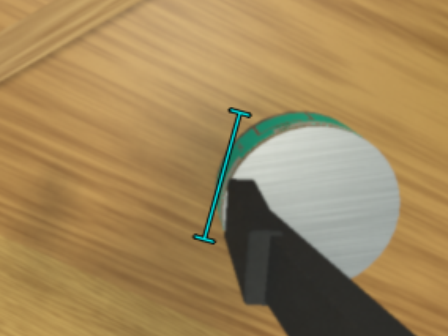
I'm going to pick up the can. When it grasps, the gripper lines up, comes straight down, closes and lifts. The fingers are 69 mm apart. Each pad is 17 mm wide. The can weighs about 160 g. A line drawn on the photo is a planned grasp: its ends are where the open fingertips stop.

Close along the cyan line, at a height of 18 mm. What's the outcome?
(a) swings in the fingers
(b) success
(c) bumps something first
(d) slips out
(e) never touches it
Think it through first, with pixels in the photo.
Open fingertips: (204, 239) and (239, 112)
Way in: clear.
The fingers overlap it by 17 mm from their tips.
They meet a corner or a slope.
That's too steep for friction to hold.
Answer: d
